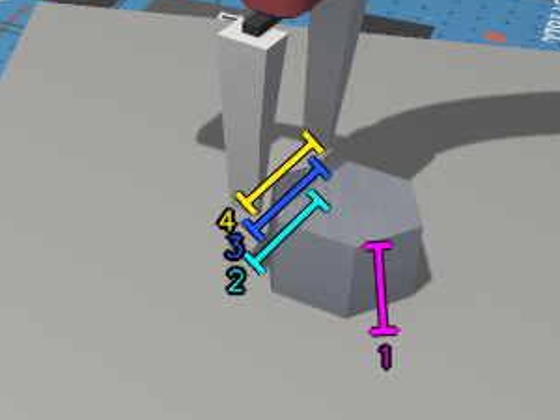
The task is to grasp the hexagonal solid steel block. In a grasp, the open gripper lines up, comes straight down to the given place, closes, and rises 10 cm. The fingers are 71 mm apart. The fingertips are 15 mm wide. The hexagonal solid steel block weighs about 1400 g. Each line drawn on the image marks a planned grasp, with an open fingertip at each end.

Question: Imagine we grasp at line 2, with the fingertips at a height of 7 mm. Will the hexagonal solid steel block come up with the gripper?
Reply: No.
